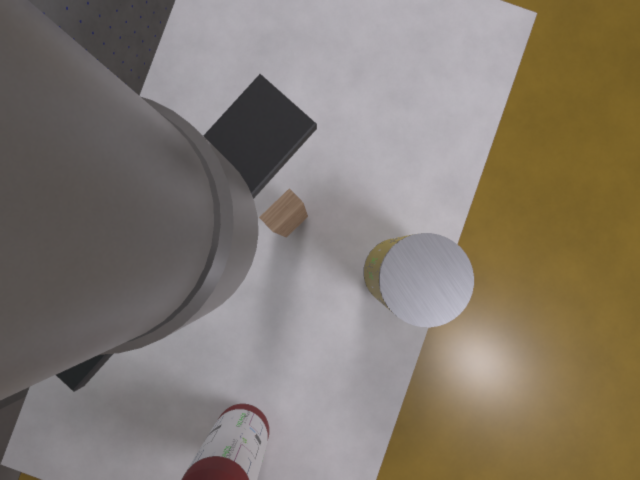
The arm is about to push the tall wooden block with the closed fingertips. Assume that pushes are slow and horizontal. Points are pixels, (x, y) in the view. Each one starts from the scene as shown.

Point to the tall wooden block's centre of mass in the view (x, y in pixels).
[287, 216]

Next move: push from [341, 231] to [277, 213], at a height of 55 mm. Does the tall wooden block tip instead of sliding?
Yes.

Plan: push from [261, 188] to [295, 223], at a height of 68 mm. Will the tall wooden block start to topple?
Yes
